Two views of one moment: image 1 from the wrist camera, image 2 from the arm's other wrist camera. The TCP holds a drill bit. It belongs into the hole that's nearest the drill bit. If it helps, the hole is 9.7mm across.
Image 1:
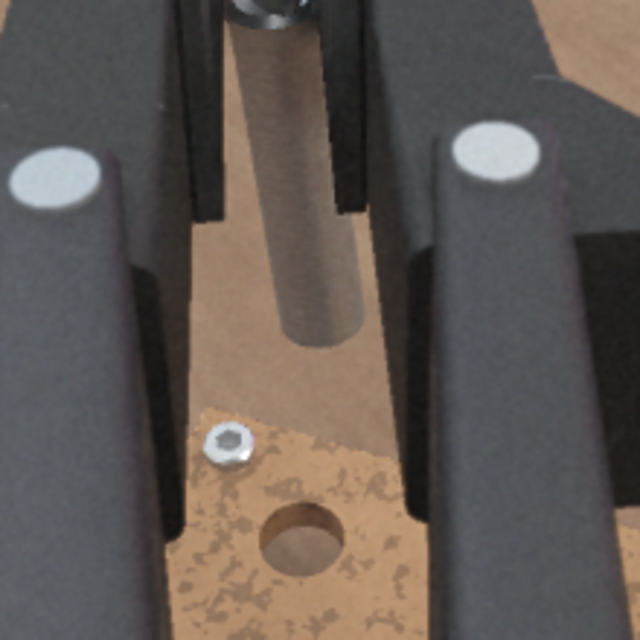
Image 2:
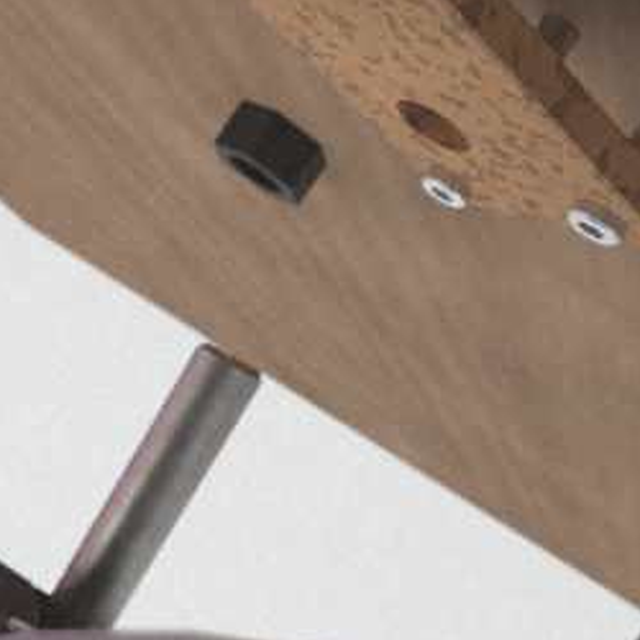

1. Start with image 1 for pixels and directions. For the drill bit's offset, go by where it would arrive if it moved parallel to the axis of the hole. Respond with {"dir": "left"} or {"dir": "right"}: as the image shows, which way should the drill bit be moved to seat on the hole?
{"dir": "left"}
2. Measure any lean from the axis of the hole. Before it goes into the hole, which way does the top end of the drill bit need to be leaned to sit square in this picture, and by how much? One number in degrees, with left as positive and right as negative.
-5°
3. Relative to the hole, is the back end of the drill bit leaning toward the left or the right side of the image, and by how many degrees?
Toward the left side, 5 degrees
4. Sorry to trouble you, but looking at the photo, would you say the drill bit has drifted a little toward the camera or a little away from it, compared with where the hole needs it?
away
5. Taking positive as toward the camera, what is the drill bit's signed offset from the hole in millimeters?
-0.9 mm
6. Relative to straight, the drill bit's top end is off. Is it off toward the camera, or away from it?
away
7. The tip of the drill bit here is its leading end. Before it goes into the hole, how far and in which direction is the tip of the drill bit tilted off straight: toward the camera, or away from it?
5° toward the camera
